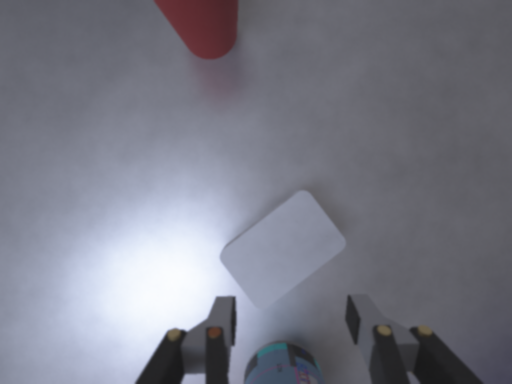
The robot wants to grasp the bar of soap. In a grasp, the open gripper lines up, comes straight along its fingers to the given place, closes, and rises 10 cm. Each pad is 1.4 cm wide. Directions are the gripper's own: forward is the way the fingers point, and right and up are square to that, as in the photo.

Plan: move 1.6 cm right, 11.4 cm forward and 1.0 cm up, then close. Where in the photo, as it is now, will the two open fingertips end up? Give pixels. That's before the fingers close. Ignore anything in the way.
(264, 198) and (326, 197)

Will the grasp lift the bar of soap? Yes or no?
No
